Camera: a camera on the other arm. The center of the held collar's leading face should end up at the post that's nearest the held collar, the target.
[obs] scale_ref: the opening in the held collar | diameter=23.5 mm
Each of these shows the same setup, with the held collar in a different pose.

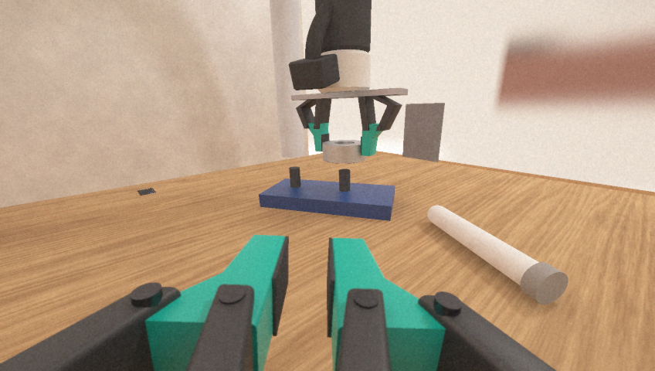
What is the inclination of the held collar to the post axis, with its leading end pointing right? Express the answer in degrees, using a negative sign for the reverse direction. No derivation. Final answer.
0

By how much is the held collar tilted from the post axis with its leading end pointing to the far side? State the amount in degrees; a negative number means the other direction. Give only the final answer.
0
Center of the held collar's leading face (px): (344, 158)
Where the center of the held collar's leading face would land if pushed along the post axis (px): (344, 170)

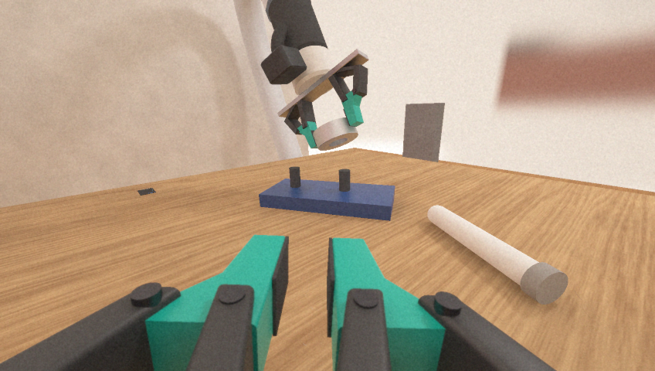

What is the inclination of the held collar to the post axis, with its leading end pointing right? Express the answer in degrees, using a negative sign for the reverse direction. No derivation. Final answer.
19

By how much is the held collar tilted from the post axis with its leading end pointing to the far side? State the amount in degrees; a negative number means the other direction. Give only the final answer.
-23
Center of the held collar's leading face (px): (338, 142)
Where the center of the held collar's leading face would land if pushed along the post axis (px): (338, 168)

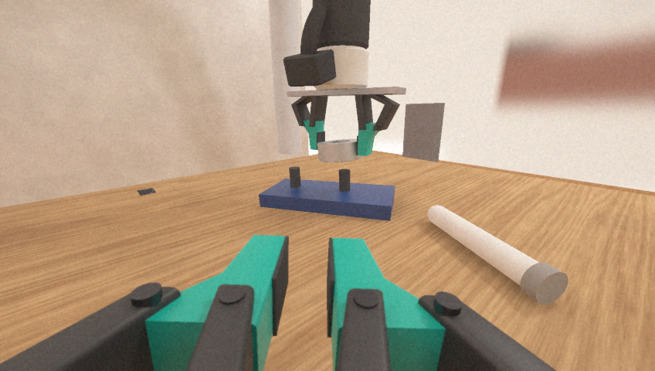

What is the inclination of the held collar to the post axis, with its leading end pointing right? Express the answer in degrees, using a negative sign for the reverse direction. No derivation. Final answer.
4

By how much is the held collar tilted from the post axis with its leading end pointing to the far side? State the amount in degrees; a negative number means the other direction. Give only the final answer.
-2
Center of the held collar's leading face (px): (340, 158)
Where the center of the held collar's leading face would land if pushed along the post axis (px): (340, 171)

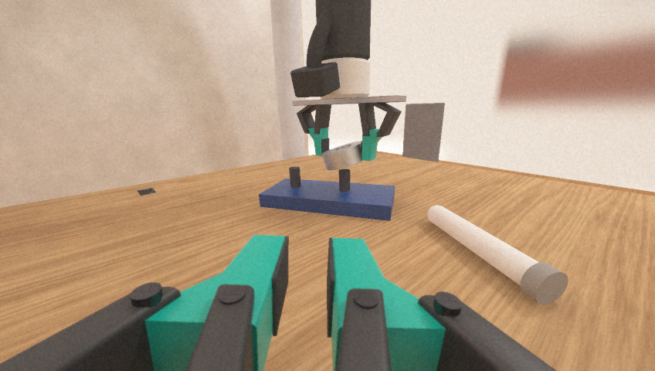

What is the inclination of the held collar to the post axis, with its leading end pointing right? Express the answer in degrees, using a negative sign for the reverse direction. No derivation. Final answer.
17

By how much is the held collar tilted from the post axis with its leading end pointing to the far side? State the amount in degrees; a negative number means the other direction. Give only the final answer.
-2
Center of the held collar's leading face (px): (346, 162)
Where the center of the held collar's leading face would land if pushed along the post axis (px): (346, 169)

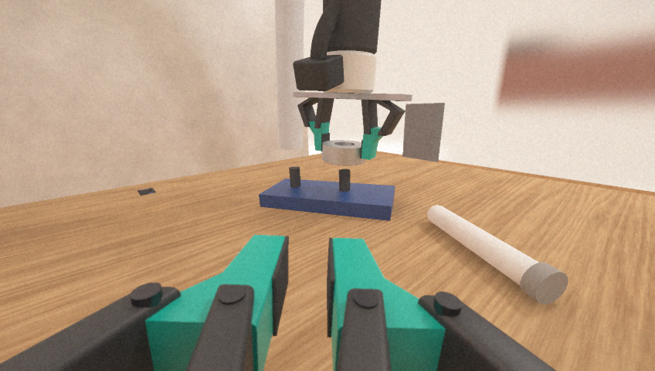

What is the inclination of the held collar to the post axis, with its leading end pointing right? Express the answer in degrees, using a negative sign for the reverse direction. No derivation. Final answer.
-3

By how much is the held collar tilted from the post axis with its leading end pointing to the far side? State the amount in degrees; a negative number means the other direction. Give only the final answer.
2
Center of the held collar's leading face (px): (343, 159)
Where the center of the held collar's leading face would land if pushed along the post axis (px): (343, 170)
